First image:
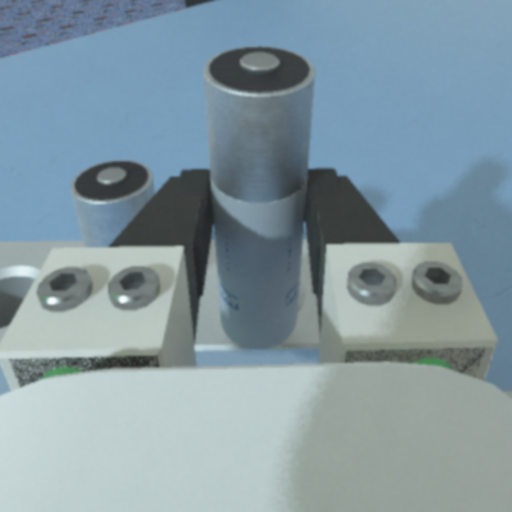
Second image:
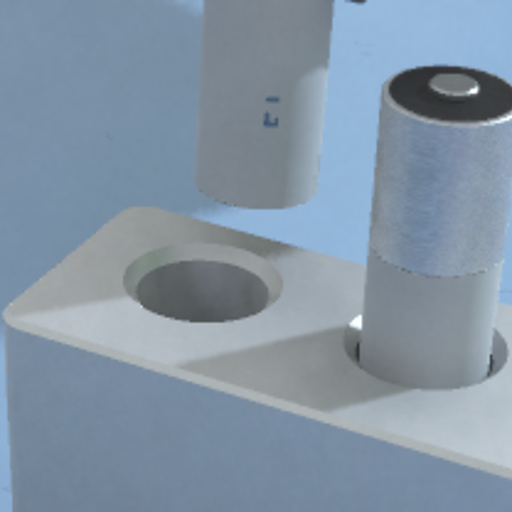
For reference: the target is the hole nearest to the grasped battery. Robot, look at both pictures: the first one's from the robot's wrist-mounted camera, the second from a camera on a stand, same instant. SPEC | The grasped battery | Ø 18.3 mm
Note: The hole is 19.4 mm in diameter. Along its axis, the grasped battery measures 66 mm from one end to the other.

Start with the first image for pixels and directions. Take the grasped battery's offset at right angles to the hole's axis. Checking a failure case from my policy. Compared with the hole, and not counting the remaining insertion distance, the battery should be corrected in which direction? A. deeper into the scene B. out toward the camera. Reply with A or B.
A
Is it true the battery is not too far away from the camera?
Yes
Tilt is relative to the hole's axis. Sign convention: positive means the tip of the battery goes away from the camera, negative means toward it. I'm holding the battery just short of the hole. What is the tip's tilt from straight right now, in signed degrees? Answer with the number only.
5
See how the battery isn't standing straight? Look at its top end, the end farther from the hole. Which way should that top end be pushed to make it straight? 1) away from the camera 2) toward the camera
1
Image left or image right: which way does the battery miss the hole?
Image left
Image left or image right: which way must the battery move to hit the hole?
Image right
